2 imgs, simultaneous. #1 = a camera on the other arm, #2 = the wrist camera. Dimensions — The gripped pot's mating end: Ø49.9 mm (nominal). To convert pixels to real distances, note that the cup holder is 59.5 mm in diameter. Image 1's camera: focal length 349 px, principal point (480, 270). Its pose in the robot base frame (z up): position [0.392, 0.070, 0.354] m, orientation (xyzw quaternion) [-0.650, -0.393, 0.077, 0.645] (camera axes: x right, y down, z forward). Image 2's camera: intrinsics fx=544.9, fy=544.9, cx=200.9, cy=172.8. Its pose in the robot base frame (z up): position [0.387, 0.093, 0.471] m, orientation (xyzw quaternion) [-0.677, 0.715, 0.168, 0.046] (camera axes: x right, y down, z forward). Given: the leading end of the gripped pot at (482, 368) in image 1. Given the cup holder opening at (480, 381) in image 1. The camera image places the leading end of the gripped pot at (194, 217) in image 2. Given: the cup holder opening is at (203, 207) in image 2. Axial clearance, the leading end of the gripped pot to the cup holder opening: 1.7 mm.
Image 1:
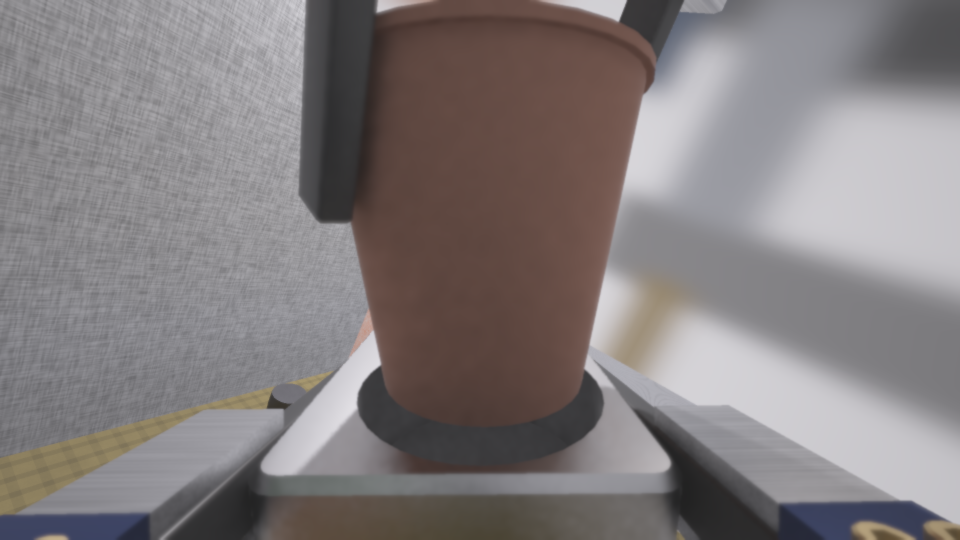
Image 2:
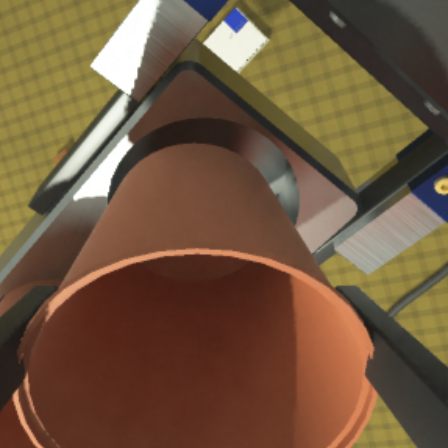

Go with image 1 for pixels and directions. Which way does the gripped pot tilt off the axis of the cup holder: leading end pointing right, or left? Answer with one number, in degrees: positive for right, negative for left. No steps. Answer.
+0.3
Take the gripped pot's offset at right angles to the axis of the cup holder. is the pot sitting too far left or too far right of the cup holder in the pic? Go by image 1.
too far right
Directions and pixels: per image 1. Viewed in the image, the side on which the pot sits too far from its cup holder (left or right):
Right
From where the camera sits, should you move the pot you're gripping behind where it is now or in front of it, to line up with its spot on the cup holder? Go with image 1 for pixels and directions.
In front
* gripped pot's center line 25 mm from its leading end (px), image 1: (482, 275)
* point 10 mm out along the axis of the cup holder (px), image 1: (480, 344)
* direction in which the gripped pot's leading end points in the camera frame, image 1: [0.00, 0.99, 0.17]
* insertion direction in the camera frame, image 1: [0.00, 0.99, 0.17]
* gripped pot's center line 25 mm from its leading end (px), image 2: (194, 266)
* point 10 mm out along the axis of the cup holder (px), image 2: (204, 225)
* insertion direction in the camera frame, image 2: [-0.01, -0.45, 0.89]
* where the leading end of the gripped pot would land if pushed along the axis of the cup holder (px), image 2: (194, 214)
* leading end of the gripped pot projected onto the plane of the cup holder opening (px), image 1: (482, 374)
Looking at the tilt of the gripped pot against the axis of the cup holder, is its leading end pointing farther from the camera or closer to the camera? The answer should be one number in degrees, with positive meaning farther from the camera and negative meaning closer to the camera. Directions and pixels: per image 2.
0.0
